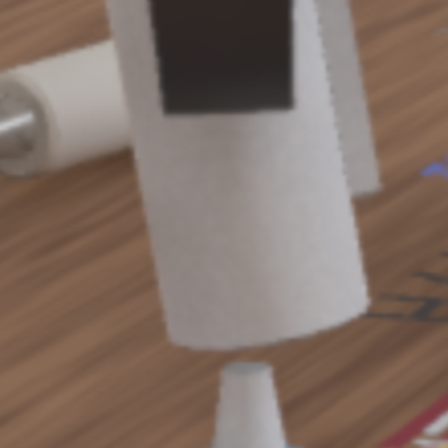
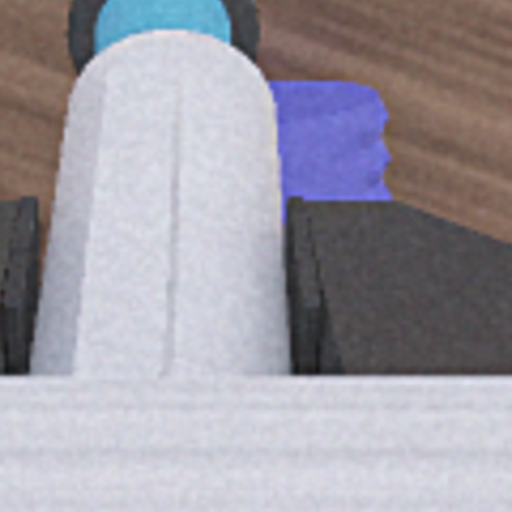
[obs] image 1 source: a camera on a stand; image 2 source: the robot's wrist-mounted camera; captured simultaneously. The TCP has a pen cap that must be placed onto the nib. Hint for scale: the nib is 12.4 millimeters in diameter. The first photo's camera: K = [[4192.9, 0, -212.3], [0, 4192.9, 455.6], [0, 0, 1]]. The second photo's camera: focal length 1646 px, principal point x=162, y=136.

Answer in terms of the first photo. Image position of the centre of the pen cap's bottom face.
x=268, y=322

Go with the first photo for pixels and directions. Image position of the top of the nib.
x=246, y=367

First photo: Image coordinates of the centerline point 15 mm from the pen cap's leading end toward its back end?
x=235, y=141

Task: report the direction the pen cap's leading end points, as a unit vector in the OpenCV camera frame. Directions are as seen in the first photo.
[0.20, 0.95, 0.23]

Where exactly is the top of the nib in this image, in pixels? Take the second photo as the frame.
x=163, y=123

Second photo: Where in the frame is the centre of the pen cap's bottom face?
x=171, y=119

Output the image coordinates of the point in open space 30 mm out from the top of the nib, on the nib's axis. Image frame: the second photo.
x=164, y=307

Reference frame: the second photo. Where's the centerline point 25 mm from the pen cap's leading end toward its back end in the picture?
x=163, y=319

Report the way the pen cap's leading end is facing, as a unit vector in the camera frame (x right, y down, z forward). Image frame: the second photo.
[0.03, -0.52, 0.85]

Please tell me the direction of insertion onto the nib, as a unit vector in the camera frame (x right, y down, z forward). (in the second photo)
[0.00, -0.39, 0.92]

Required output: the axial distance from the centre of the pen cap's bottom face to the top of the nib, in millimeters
4 mm

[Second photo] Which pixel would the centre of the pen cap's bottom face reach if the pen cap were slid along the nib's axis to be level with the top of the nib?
x=171, y=101

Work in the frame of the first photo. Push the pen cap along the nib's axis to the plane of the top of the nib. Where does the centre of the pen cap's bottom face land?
x=270, y=369

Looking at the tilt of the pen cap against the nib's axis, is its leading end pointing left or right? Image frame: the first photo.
Right

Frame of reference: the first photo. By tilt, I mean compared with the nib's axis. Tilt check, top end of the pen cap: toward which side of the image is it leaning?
Left

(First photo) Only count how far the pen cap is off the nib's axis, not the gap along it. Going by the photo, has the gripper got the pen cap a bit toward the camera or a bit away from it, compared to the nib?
A bit toward the camera, 1 mm.

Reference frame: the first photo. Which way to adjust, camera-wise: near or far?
Far.

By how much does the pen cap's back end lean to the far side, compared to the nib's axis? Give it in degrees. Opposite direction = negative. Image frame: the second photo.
8
